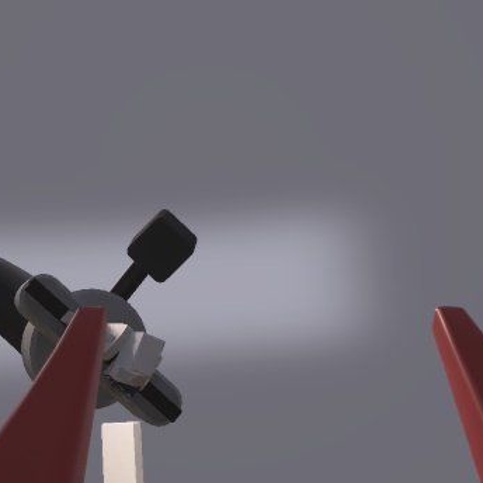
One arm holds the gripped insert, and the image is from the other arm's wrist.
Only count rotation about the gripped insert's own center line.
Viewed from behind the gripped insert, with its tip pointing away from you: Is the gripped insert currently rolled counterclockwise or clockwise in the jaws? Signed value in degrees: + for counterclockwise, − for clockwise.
-19

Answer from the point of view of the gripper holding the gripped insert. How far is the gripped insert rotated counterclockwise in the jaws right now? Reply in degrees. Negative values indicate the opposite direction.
-19

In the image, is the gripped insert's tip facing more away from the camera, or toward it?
toward

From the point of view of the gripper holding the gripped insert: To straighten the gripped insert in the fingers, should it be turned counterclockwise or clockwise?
counterclockwise
